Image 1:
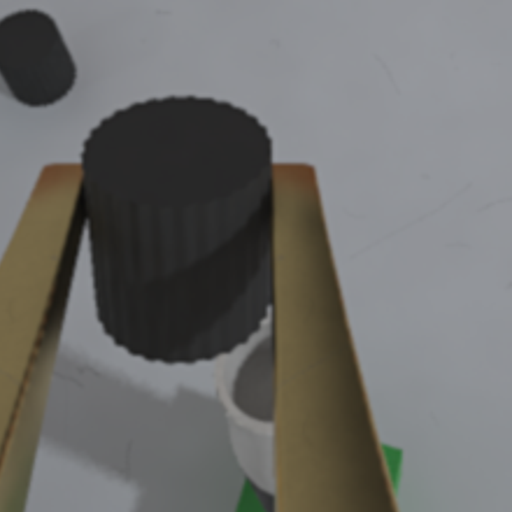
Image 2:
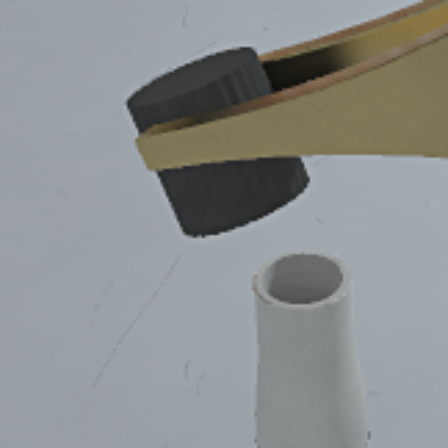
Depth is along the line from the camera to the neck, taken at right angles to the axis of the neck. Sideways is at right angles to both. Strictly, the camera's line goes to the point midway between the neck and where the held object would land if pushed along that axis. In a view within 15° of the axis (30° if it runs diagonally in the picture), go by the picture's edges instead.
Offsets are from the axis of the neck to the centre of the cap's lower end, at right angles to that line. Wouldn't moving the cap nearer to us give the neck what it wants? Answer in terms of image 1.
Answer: Yes
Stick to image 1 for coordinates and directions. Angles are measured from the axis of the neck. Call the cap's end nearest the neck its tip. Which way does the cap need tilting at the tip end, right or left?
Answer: Right
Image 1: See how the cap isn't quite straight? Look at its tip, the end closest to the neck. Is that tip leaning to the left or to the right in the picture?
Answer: Left
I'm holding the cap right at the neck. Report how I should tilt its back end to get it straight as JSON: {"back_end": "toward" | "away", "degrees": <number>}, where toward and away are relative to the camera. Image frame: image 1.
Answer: {"back_end": "toward", "degrees": 23.0}
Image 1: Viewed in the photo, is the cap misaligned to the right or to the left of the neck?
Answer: Left
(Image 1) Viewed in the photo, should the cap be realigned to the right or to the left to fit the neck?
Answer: Right
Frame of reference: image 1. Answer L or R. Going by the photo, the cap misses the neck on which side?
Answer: L
